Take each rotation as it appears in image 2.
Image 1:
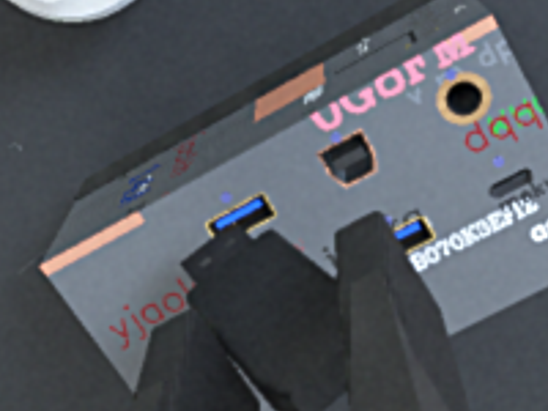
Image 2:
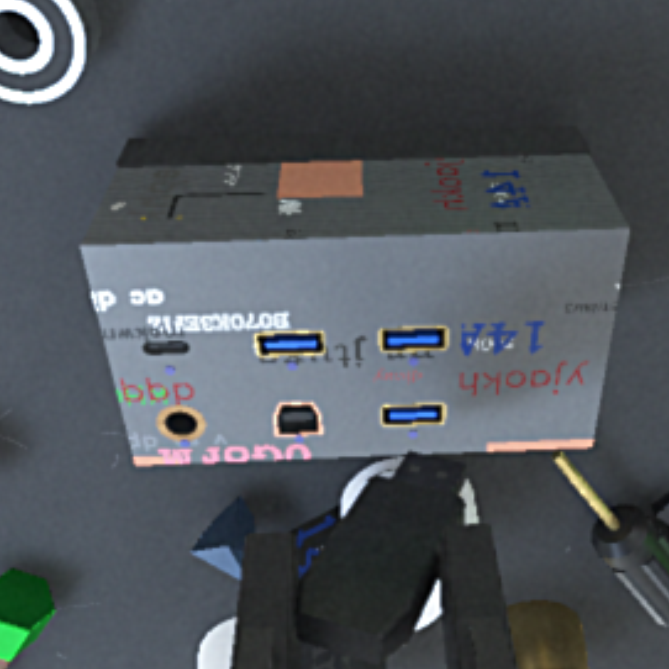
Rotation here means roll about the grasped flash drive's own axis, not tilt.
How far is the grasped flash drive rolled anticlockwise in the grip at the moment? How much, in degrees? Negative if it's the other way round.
-2.2
